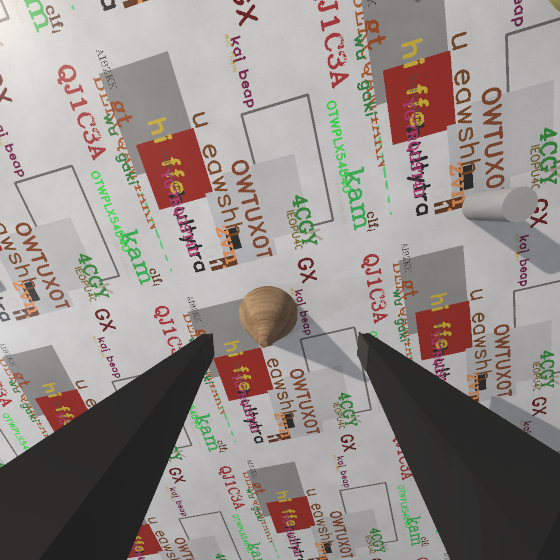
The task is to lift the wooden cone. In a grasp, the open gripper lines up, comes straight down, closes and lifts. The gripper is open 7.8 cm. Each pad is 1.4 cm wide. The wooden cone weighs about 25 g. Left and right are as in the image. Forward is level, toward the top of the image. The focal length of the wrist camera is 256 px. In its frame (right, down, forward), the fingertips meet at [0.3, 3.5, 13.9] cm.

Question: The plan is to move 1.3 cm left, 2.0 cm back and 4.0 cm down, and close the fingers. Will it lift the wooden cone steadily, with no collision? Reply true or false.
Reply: true
